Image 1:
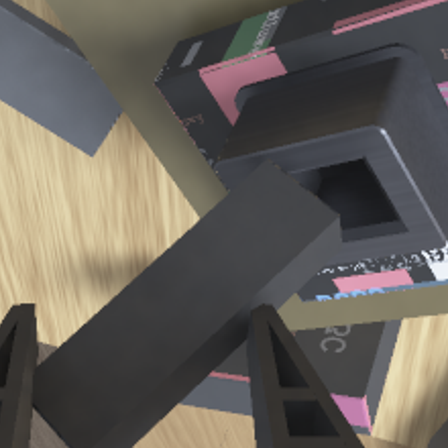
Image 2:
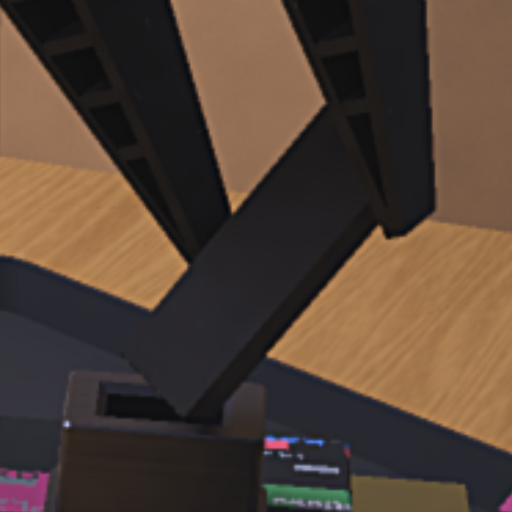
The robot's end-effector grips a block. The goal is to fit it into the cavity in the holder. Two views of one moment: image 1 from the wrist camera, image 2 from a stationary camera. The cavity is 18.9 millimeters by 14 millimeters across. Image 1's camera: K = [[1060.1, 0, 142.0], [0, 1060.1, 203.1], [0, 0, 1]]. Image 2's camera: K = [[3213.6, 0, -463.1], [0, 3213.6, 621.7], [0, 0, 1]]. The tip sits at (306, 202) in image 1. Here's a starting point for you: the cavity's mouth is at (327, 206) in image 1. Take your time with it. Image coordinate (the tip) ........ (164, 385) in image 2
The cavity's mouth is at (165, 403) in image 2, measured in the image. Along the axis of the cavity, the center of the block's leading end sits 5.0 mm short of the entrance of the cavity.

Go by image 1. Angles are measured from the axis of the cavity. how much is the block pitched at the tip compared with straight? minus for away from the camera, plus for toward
+23°

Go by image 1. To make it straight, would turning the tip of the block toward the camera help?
No

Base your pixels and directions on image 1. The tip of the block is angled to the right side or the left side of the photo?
It is angled to the right side.

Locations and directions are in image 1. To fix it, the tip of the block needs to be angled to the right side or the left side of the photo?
It needs to be angled to the left side.

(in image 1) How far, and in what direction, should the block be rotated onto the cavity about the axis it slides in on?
32 degrees counterclockwise

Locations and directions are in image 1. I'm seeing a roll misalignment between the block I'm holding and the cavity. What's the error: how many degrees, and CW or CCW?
32° CW

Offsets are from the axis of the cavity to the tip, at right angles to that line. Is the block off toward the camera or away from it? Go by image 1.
toward

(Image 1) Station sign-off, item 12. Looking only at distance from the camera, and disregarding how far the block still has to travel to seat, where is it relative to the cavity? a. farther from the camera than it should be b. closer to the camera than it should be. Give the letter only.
b
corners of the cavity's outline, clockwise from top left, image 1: (259, 185), (360, 164), (396, 226), (297, 243)
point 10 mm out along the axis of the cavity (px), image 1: (311, 248)
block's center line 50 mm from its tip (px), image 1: (74, 417)
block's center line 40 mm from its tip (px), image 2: (327, 194)
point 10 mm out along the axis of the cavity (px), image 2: (171, 345)
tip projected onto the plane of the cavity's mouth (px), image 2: (161, 414)
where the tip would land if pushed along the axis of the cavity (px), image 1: (314, 181)

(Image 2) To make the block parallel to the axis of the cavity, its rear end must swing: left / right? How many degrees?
left, 33°

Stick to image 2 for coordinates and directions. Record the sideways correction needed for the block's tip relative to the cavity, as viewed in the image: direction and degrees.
Right, 33°
